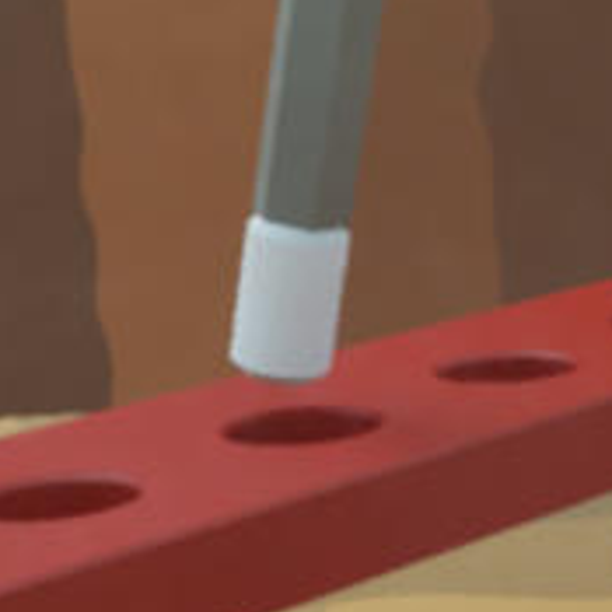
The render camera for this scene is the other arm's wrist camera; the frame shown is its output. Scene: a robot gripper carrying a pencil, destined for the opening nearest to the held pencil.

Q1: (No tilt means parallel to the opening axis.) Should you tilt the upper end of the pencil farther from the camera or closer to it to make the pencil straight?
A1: farther
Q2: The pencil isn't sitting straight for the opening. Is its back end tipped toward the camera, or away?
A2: Toward
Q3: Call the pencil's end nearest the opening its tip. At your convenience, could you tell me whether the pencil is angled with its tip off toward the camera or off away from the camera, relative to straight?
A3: Away
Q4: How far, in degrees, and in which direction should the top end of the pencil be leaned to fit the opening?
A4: 12° to the left
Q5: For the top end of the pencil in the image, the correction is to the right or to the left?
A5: left
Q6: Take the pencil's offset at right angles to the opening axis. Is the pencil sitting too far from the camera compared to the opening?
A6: Yes
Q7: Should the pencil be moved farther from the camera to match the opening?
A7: No
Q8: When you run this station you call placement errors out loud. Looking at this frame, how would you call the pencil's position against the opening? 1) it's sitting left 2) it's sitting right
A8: 1
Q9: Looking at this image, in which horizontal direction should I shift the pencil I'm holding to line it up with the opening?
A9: To the right.
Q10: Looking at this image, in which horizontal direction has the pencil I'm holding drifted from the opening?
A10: To the left.
